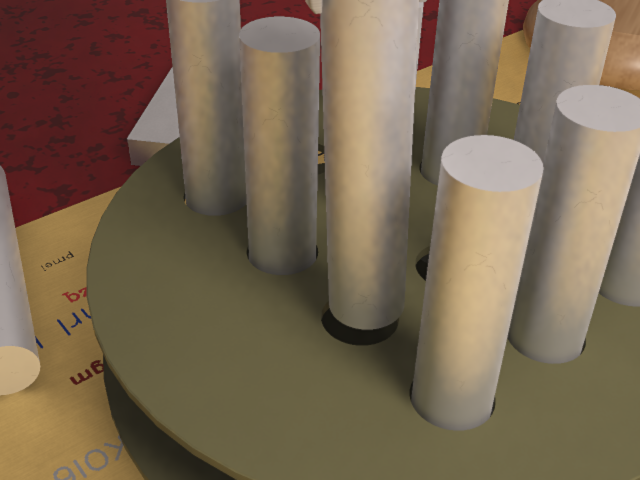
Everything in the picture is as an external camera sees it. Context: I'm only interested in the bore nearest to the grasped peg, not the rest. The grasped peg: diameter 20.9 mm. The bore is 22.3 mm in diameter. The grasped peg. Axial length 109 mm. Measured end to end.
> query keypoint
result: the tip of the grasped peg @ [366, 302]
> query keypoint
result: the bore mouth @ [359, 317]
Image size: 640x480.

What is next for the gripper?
Swing the grasped peg's tail end 3 degrees right, pivoting on its tip. Move the grasped peg 2 mm left and 3 mm farther from the camera. Then guide it straight in.
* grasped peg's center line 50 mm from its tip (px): [368, 152]
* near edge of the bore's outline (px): [357, 345]
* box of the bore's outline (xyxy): [320, 291, 398, 345]
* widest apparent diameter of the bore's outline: 78 px
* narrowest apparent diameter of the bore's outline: 54 px
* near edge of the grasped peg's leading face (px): [365, 329]
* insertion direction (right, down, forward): [-0.02, 0.78, 0.63]
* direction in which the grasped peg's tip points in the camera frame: [0.03, 0.77, 0.64]
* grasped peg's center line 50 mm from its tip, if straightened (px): [377, 150]
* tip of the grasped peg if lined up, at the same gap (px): [361, 294]
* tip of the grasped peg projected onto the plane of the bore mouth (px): [365, 325]
